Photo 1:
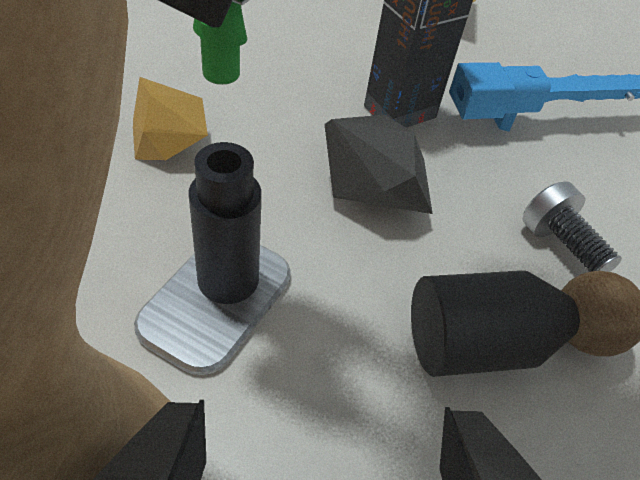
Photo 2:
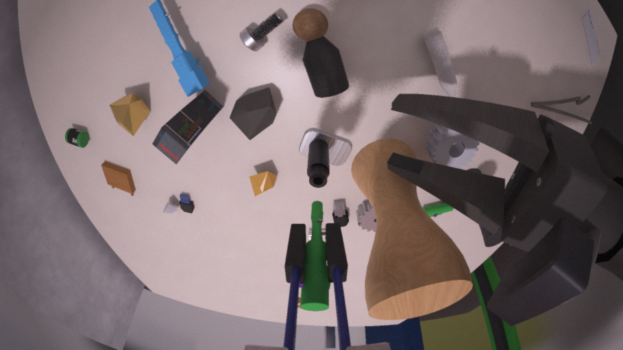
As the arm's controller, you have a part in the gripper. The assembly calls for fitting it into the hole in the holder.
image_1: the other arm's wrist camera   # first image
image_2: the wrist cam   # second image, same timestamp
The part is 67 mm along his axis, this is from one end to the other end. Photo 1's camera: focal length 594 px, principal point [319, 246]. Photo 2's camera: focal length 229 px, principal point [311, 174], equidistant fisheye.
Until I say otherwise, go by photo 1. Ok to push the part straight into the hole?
Yes. It's lined up and straight, so slide it straight in.

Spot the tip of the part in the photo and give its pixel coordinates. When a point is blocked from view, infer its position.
[221, 73]

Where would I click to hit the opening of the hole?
[224, 161]

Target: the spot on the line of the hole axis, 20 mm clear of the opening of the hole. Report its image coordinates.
[221, 87]

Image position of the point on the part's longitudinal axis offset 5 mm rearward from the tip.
[220, 51]

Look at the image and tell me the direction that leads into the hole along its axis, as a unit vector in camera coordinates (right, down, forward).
[-0.10, 0.63, 0.77]

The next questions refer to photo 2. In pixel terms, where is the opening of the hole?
[318, 181]

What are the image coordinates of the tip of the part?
[317, 204]

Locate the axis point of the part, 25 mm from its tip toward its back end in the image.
[316, 236]

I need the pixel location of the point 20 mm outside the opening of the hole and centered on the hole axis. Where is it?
[317, 201]

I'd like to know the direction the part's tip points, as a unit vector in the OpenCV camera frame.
[0.03, -0.63, 0.77]

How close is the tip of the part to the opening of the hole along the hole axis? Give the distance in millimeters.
23.1 mm

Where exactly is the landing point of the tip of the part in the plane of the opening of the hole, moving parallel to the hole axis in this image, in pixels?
[317, 181]

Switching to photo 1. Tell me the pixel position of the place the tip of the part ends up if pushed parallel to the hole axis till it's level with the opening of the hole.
[224, 161]
